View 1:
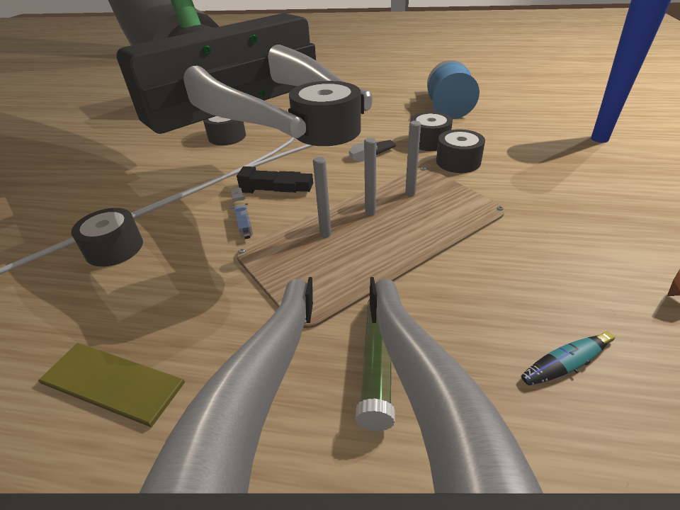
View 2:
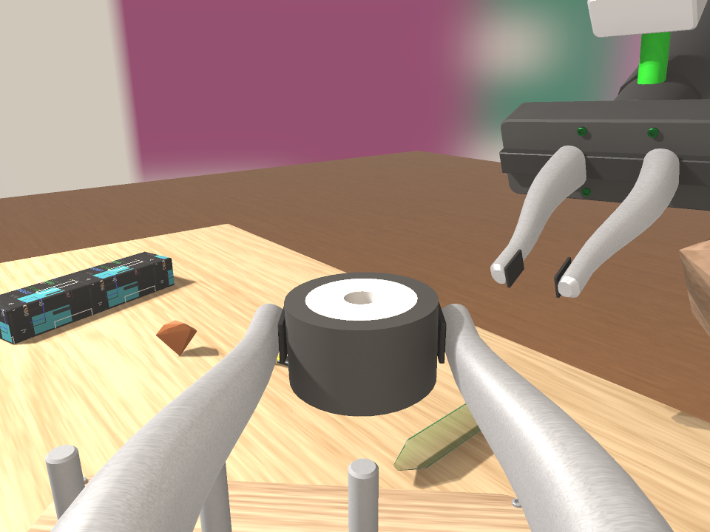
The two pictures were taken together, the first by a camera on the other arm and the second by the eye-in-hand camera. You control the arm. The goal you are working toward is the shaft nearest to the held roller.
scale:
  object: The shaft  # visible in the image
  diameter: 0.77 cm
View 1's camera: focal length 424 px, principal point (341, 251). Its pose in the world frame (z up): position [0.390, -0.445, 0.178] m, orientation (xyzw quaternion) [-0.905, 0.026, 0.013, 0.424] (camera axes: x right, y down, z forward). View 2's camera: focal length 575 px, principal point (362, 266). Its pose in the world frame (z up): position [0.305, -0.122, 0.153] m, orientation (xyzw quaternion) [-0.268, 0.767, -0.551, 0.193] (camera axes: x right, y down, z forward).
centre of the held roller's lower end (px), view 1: (327, 132)
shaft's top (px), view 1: (319, 159)
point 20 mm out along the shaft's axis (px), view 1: (316, 127)
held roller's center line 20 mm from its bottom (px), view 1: (324, 95)
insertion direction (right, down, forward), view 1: [0.05, 0.77, 0.64]
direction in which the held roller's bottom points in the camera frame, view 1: [0.03, 0.78, 0.63]
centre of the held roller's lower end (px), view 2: (362, 376)
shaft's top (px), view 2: (363, 466)
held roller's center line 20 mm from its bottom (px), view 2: (361, 304)
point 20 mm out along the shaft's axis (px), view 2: (363, 396)
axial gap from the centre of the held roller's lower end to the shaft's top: 20.0 mm
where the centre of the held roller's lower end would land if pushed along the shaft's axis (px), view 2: (362, 443)
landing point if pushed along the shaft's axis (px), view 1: (329, 164)
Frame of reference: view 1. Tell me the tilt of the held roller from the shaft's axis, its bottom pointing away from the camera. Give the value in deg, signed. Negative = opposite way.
-1
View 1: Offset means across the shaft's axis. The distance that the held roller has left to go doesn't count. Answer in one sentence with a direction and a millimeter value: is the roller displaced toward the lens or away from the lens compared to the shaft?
It is displaced 7.5 mm toward the lens.
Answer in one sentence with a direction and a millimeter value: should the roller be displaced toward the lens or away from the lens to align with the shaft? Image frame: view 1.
It should be displaced 7.5 mm away from the lens.
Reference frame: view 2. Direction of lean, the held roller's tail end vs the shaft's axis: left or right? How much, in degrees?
left, 1°
